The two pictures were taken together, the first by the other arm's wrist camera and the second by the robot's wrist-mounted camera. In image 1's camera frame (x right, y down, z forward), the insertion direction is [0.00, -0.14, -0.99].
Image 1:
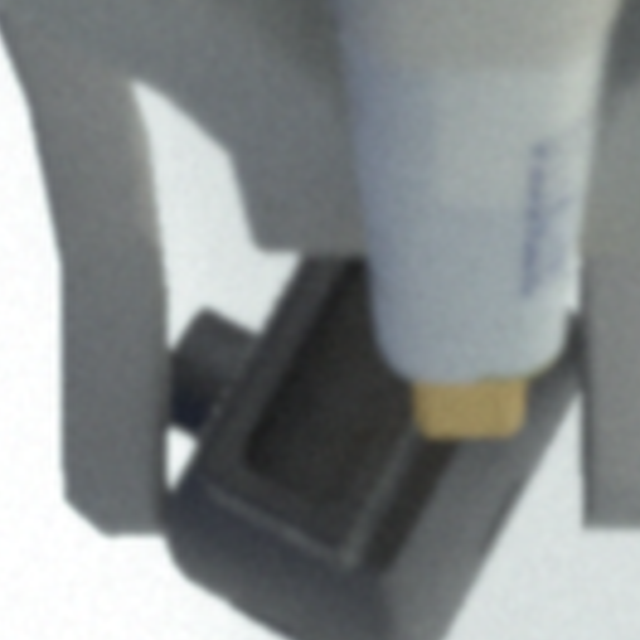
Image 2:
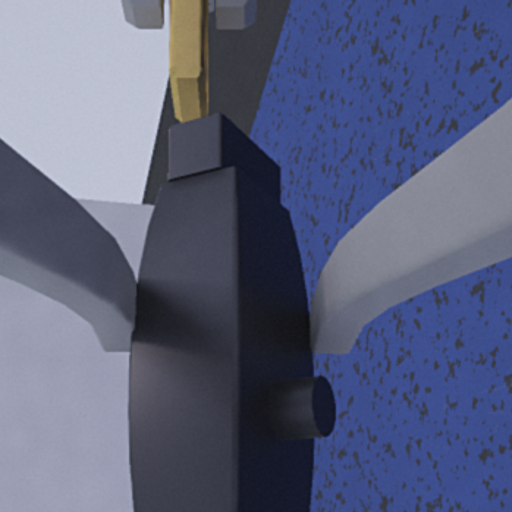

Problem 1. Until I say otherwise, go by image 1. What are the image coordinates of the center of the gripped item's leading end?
(359, 351)
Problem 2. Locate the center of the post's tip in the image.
(469, 287)
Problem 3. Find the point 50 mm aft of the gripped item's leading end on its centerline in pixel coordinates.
(381, 475)
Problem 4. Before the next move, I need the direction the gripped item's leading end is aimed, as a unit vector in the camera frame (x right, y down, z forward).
[0.00, -0.10, -0.99]
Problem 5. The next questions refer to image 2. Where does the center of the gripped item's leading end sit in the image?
(227, 147)
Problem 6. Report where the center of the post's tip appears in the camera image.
(189, 101)
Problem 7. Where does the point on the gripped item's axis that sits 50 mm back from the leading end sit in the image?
(225, 429)
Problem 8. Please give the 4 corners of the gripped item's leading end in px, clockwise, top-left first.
(167, 125), (221, 110), (282, 167), (232, 179)
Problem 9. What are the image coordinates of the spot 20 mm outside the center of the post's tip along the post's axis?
(188, 212)
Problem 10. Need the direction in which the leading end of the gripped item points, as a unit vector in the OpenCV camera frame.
[0.00, -0.99, 0.15]
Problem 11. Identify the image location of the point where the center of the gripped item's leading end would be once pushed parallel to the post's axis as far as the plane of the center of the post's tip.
(227, 107)
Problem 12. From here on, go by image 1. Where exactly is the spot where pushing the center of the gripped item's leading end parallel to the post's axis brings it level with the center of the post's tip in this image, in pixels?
(354, 322)
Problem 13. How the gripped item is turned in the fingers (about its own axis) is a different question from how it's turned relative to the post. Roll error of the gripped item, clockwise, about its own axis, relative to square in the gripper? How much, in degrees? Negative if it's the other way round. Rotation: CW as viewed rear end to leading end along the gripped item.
-29
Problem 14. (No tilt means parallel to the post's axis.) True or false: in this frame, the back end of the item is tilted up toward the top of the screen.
True
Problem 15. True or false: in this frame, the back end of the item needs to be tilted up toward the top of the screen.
False
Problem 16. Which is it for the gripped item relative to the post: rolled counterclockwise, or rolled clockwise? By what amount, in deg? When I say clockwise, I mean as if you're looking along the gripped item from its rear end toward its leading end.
Counterclockwise, 28 degrees
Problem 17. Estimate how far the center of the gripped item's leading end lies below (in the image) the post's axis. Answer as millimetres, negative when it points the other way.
2.1
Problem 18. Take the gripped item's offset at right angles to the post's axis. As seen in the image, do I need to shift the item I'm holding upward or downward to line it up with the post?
upward
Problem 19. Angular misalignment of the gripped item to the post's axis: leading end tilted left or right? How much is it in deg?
0 degrees
